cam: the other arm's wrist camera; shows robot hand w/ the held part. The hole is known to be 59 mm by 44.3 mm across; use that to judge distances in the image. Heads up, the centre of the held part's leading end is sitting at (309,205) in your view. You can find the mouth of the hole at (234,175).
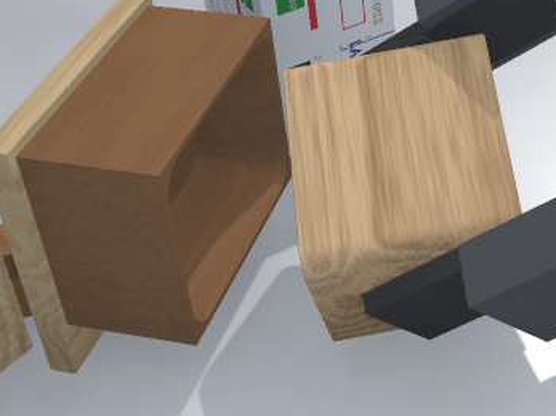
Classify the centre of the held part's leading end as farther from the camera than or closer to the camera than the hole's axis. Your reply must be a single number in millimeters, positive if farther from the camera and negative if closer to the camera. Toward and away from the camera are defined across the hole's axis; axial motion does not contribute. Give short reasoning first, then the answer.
Leading end at (309,205), hole at (234,175)
Gap along the axis ≈ 18.8 mm
Pushed straight in, it lands at (237,196)
Its miss has a component of 6.1 px farther from the camera
Scale that way ≈ 1.53 px/mm
Offset = 6.1 / 1.53 = 4.0 mm
Answer: 4.0
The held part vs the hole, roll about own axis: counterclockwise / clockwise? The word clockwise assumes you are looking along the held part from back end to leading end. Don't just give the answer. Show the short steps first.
Across its leading end, its midline runs from (299,109) to (319,313)
Matched to the hole, that would run from (308,137) to (309,285)
So it's rolled about 22° counterclockwise
Answer: Counterclockwise
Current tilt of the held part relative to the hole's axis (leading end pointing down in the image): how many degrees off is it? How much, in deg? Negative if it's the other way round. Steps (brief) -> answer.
Leading end at (309,205)
30 mm back along its center line: (429,183)
If it were straight, that would be at (427,221)
The difference has a component of 38.0 px up in the image
At about 4.11 px/mm, that's 38.0 / 4.11 = 9.2 mm
Its back end leans asin(9.2 / 30) = 18° that way, so its leading end points down in the image
Answer: 18
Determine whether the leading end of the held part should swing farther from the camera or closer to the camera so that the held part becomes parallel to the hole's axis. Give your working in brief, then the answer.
If it were straight, the held part would be seen about 72° from end-on
It's seen about 83° from end-on
Its back end leans 83 - 72 = 11° farther from the camera, so its leading end points closer to the camera
Answer: Farther
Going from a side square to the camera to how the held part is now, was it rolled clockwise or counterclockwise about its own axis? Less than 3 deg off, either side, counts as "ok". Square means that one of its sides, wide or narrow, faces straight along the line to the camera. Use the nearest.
Clockwise
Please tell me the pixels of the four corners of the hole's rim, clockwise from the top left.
(266,36), (286,173), (200,324), (168,178)
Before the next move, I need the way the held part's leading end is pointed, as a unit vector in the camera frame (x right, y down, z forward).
[-0.98, 0.18, -0.01]
